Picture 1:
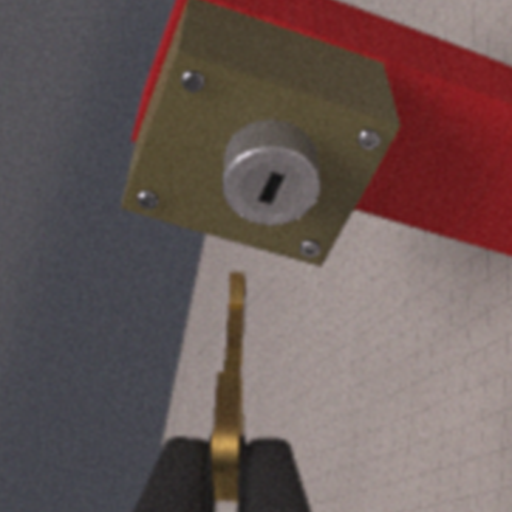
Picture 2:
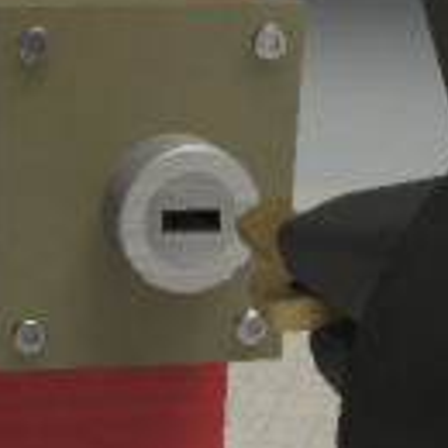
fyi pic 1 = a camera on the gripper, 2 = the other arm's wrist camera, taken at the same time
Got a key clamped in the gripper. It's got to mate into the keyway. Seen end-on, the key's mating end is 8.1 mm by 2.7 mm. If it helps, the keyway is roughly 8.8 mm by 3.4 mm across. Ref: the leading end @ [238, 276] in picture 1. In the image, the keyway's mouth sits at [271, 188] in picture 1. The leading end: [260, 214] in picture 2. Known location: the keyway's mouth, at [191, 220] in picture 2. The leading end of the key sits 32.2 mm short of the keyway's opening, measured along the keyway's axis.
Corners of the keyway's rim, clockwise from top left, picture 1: [271, 170], [285, 175], [271, 205], [257, 200]
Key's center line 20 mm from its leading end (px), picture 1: [233, 358]
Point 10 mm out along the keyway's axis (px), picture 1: [271, 215]
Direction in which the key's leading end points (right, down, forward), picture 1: [0.01, -0.56, 0.83]
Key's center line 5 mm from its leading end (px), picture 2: [269, 221]
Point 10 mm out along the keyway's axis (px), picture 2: [209, 234]
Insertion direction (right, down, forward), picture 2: [-0.15, -0.39, 0.91]
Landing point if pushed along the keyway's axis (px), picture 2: [194, 171]
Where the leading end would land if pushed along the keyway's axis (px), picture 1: [241, 178]
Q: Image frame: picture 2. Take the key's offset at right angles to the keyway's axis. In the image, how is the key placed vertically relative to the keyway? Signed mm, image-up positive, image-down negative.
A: +7 mm
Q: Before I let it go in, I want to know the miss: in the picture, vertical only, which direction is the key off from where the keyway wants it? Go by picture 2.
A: Up
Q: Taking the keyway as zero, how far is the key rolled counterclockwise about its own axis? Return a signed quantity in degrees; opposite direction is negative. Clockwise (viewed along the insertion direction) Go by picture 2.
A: 21
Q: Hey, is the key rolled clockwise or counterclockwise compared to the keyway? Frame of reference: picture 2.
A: Counterclockwise
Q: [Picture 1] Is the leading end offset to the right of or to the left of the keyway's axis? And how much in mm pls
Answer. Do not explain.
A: 7 mm left
